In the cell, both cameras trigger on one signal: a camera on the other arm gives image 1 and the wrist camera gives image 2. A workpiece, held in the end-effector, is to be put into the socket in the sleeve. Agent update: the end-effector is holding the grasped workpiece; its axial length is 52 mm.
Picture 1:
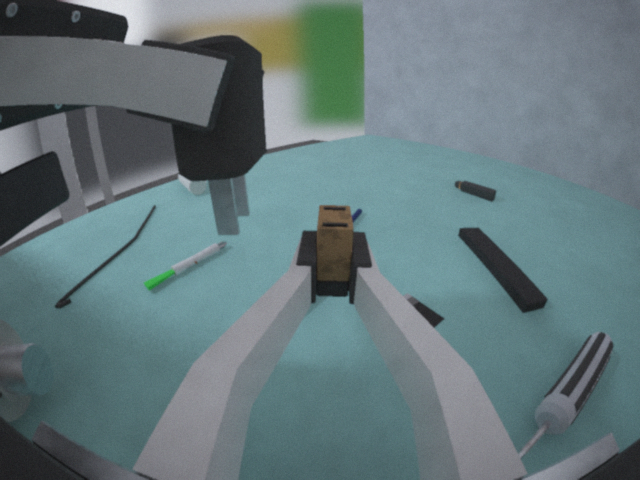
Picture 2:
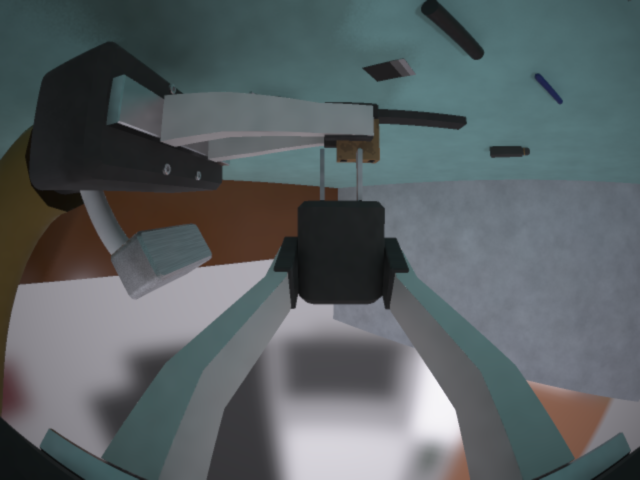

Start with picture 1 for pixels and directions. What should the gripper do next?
Shift the workpiece 31.5 mm to the right and 4.8 mm further from the camera. Then slide it straight in.
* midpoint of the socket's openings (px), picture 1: [335, 216]
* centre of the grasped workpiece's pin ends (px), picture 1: [235, 224]
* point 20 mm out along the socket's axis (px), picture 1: [337, 155]
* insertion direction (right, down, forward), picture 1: [-0.01, 0.87, 0.50]
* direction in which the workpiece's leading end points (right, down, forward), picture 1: [0.01, 0.87, 0.49]
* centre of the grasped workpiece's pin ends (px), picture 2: [340, 150]
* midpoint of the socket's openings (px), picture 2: [357, 161]
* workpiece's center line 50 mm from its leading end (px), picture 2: [340, 292]
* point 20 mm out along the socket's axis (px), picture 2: [357, 204]
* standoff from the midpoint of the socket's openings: 1.0 mm
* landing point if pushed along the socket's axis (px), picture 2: [340, 147]
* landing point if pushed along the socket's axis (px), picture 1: [235, 227]
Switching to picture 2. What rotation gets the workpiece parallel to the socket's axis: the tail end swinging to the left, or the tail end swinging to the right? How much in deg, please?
0 degrees
